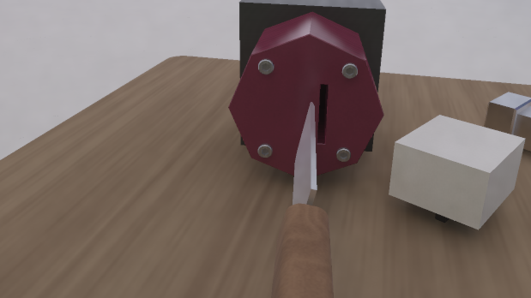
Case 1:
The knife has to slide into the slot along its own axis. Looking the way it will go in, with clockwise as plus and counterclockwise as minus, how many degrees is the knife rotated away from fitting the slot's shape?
+12°
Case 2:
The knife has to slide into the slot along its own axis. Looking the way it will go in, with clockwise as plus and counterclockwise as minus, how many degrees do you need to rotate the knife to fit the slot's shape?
-12°
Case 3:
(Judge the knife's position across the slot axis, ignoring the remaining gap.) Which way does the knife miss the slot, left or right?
left
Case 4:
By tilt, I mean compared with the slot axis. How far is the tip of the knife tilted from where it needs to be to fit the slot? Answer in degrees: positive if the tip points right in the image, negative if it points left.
-2°
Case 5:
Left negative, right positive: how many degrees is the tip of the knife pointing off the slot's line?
-2°
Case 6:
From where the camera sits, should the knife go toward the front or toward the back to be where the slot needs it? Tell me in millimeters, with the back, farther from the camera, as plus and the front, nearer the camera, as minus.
-2.3 mm
